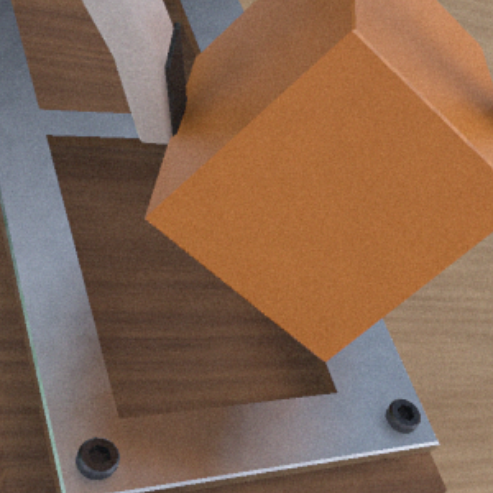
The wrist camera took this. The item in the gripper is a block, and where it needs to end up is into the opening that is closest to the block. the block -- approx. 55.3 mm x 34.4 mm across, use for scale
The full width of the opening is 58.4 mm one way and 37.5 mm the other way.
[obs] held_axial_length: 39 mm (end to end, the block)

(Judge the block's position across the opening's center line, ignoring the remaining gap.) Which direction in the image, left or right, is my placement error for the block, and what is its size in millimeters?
Right, 5.0 mm
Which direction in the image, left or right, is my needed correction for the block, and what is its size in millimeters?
Left, 5.0 mm
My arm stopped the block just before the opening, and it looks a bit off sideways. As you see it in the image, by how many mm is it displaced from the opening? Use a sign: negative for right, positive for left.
-5.0 mm
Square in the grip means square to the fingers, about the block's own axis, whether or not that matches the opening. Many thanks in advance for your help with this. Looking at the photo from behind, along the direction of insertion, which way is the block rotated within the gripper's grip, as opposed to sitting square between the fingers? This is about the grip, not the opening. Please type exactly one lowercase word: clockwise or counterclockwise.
counterclockwise
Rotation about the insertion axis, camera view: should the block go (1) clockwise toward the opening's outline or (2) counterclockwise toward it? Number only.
2
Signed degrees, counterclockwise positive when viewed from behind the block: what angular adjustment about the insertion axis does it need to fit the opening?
+30
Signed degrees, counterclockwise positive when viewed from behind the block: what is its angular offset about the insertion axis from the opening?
-30
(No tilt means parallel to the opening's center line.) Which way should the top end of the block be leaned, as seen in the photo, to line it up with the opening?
Left
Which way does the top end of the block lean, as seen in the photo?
Right
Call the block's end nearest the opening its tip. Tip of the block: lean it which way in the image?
Right
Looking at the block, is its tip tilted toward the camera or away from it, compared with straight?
toward
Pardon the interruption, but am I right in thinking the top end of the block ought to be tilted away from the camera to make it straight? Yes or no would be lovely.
No
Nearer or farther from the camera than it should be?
farther
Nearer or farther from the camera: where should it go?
nearer
